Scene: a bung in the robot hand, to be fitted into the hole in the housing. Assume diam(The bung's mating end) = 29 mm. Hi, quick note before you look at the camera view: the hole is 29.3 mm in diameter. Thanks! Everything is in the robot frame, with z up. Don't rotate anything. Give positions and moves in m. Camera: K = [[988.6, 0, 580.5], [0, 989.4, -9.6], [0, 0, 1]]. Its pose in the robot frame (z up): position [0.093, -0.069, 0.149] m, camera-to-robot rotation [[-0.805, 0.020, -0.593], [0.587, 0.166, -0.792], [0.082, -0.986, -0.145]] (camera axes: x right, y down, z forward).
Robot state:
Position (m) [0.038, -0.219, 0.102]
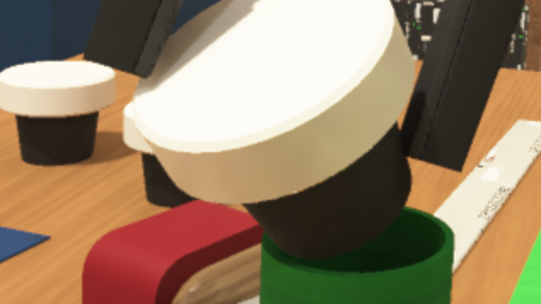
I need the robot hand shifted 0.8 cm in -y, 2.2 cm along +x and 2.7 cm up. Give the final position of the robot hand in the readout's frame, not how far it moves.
[0.060, -0.227, 0.129]
